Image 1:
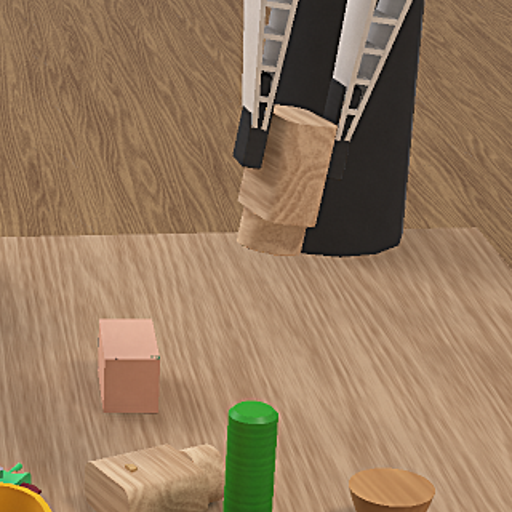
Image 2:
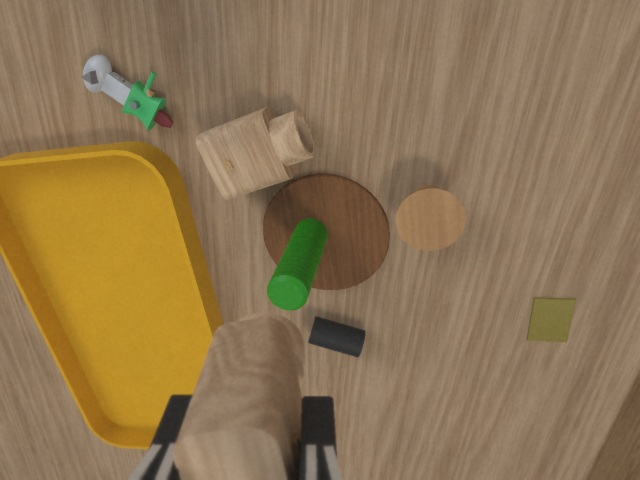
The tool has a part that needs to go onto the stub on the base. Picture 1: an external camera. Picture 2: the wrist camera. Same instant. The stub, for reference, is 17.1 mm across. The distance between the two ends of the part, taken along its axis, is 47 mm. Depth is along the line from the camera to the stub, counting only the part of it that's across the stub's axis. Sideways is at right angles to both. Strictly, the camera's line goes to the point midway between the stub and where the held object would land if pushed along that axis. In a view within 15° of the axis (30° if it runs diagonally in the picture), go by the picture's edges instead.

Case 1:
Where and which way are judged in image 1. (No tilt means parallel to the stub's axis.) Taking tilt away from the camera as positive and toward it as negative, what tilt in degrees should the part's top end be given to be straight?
-7°

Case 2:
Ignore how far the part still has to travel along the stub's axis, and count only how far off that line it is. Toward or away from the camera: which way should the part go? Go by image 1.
Toward the camera

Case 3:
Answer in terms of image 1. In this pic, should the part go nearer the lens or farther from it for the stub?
Nearer

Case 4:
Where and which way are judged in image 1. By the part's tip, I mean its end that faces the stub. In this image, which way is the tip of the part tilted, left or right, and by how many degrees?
Left, 9 degrees

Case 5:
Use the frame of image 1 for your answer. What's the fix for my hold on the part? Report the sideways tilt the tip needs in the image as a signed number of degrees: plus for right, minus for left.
9°

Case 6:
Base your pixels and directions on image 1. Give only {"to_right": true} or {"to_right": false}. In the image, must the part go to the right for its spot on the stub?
{"to_right": false}
